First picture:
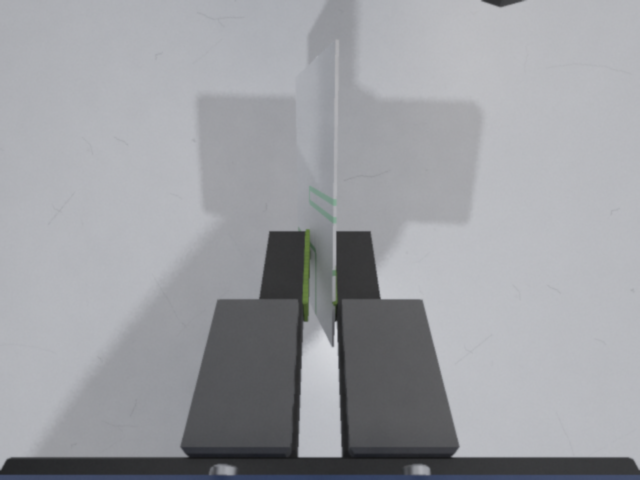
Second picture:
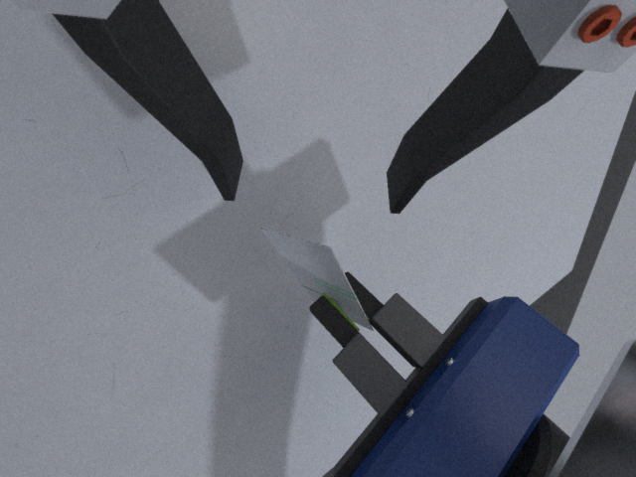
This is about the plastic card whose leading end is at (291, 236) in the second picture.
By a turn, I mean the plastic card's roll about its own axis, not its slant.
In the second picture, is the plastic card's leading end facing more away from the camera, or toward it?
toward

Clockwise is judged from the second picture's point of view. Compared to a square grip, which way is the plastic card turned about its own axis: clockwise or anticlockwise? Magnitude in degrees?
anticlockwise, 14 degrees

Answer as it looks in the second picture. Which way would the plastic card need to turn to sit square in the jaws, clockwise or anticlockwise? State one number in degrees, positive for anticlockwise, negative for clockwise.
-14
